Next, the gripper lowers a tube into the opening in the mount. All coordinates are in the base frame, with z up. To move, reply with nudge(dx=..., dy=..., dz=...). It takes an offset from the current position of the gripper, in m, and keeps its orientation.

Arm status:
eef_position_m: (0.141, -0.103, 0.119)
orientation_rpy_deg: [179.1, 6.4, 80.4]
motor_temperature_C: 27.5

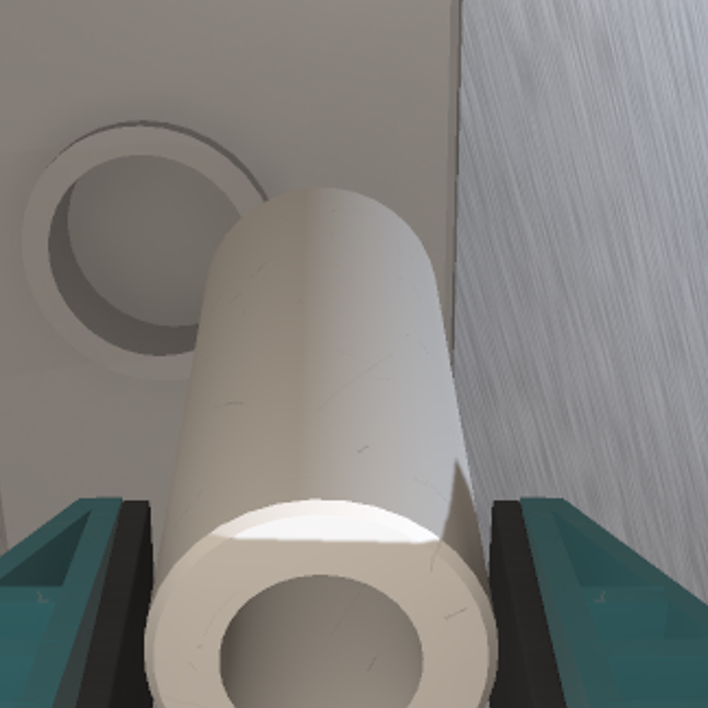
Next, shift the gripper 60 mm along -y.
nudge(dx=0.000, dy=-0.060, dz=0.000)
